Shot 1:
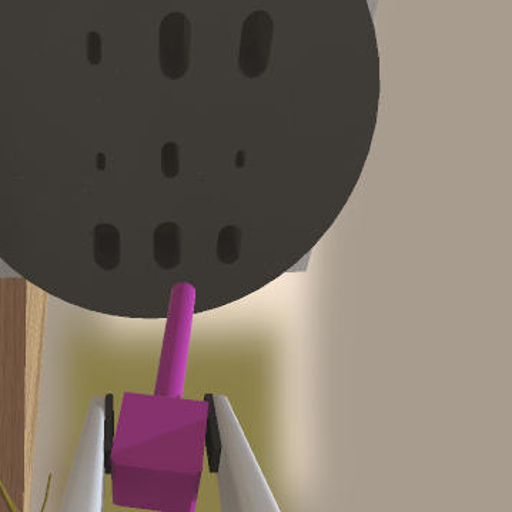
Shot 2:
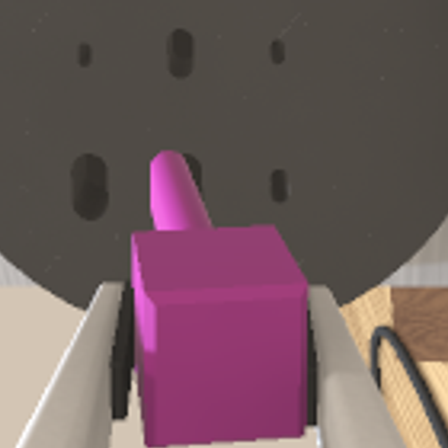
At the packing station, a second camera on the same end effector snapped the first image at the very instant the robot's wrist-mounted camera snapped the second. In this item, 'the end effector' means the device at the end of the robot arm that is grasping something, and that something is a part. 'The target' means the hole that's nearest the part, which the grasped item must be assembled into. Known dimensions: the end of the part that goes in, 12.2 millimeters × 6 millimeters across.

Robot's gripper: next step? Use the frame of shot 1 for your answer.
Swing the part's rear end 9.3 degrees to the right, pivoting on its tip. Move the part 0.07 cm to the right and 0.60 cm away from the viewer. Then push it straight in.
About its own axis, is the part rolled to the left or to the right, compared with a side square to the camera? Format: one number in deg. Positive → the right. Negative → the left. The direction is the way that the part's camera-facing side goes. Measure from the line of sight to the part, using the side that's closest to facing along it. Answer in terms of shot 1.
-2.7
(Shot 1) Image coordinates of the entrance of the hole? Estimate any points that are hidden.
(170, 160)
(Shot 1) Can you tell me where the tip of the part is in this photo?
(182, 300)
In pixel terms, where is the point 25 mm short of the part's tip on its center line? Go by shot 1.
(172, 370)
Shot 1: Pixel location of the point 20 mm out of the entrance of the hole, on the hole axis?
(173, 190)
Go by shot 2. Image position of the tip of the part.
(168, 185)
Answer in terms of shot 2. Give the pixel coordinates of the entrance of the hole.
(180, 53)
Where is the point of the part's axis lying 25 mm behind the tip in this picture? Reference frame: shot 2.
(187, 245)
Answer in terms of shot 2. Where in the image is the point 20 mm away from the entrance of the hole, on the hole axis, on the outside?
(176, 70)
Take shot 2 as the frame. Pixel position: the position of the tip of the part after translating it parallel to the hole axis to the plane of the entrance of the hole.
(186, 76)
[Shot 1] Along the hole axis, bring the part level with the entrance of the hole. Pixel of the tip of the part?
(166, 143)
